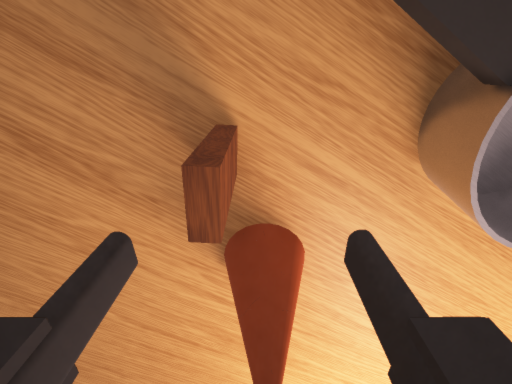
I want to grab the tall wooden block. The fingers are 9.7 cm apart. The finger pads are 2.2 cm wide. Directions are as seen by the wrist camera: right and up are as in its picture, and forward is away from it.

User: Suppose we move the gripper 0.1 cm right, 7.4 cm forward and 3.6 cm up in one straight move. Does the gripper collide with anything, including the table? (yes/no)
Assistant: no

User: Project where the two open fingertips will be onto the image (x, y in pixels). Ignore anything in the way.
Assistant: (184, 179) and (310, 177)

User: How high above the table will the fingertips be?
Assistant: 2.3 cm
